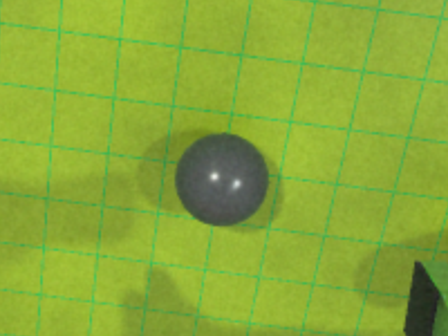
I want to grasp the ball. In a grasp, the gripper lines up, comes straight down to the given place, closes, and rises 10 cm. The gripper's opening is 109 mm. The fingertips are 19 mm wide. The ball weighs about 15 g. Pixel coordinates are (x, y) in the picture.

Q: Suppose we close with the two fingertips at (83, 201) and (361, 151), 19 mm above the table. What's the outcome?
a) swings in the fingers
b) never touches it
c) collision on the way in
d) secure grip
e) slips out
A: d
